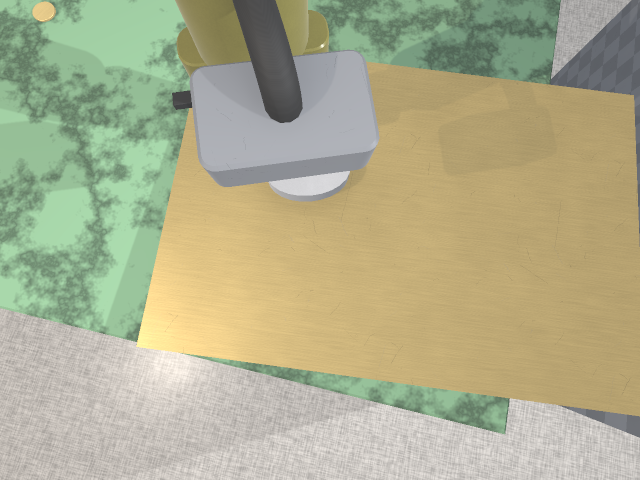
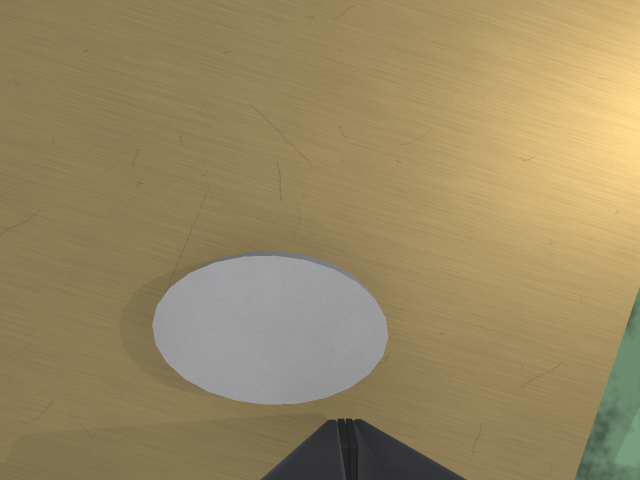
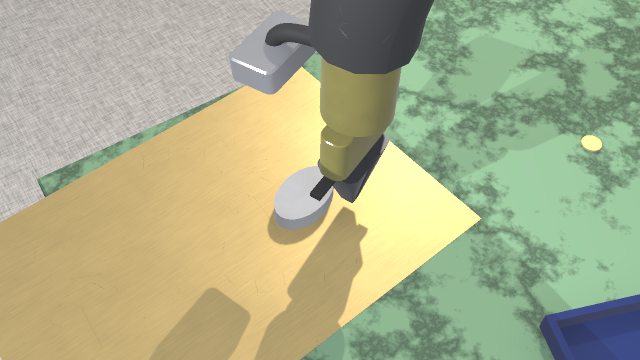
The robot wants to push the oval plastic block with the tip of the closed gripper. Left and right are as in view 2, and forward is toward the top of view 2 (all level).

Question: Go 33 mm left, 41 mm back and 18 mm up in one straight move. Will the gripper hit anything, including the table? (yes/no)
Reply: no
